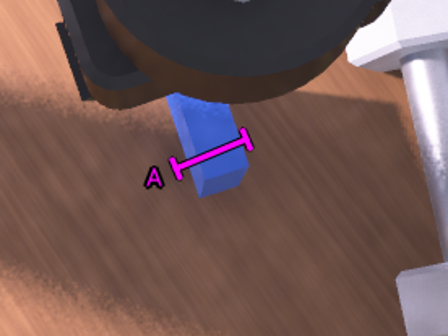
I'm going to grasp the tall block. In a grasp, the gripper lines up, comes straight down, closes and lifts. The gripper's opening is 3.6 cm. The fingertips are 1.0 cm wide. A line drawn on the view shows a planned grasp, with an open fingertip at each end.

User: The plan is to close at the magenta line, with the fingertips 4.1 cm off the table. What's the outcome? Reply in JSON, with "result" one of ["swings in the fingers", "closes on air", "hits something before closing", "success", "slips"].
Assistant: {"result": "success"}
